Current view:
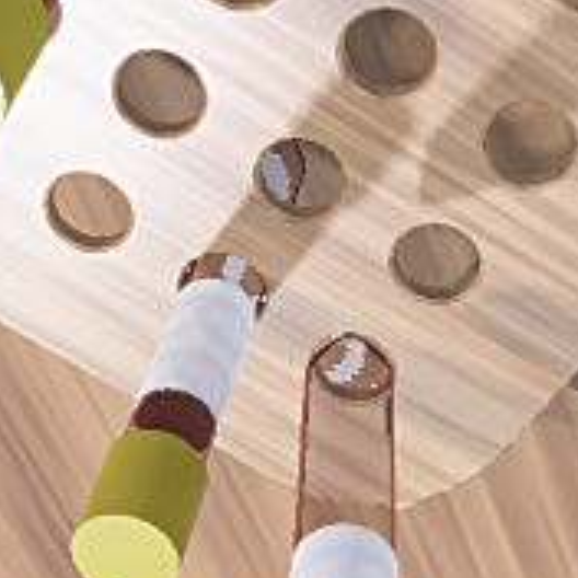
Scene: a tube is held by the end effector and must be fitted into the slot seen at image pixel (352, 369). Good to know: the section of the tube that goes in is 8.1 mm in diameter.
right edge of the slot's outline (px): x=392, y=380
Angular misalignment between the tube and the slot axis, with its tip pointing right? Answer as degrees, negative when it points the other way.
-6.7
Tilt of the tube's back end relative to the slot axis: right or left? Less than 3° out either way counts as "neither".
right
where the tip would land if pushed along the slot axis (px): x=373, y=256
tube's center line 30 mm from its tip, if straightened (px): x=292, y=548
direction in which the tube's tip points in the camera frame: [0.07, -0.61, 0.79]
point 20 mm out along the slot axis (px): x=320, y=490
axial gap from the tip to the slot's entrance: 15 mm
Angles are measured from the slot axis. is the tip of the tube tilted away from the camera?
yes
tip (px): x=349, y=341
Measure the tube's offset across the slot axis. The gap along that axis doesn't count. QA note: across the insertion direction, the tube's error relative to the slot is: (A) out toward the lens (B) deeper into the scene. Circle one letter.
A
